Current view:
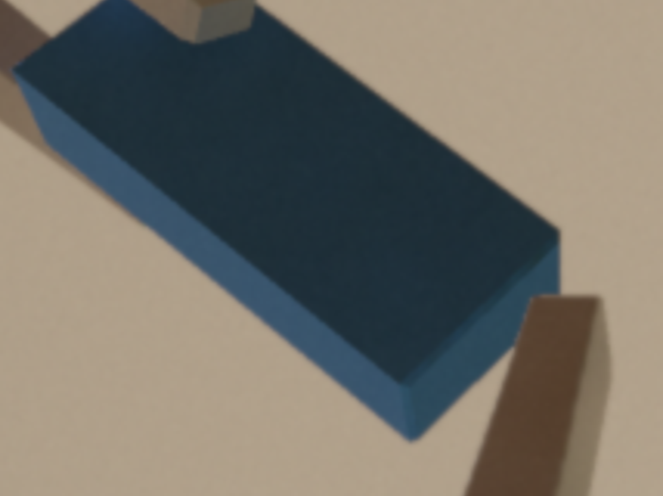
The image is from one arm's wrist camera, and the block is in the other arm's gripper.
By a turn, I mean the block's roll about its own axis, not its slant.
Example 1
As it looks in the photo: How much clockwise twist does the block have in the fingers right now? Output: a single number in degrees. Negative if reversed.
-28
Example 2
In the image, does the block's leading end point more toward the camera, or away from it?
Toward
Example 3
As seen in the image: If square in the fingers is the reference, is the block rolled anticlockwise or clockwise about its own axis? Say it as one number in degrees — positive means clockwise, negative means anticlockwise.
-28
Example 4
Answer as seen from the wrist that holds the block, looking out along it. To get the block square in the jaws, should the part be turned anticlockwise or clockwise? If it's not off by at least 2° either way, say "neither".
Anticlockwise
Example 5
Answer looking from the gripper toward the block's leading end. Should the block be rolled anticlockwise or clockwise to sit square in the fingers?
Anticlockwise
